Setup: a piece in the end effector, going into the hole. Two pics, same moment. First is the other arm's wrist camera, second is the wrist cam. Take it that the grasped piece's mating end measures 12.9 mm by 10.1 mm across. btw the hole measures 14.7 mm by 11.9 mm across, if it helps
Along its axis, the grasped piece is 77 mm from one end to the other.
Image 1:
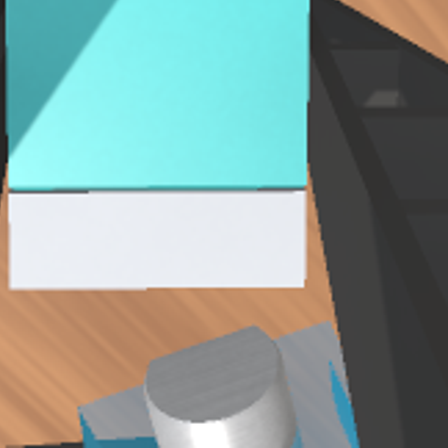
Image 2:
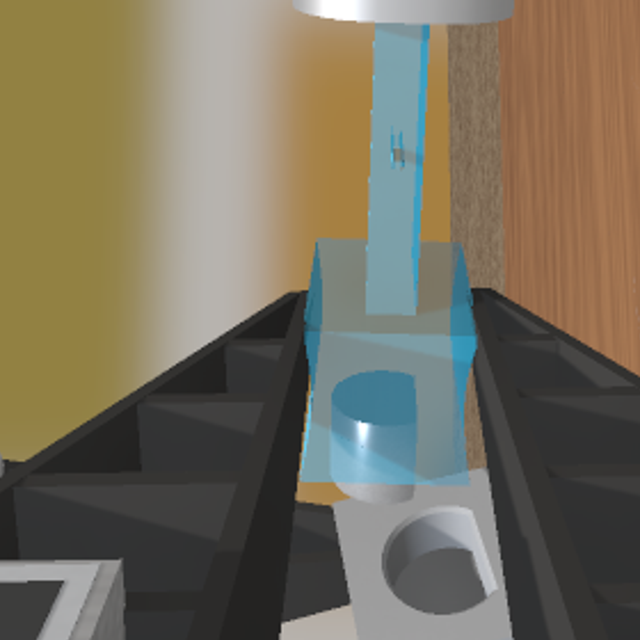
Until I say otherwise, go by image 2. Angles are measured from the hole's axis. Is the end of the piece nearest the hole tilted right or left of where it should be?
left

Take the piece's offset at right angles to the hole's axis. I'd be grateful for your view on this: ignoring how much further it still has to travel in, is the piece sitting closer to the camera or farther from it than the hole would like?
farther

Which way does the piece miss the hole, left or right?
left

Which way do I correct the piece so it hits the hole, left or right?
right

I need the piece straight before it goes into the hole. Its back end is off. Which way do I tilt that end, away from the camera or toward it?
Toward the camera.

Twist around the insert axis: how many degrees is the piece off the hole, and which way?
10°, clockwise

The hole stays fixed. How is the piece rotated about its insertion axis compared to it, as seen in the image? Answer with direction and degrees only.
clockwise 10 degrees
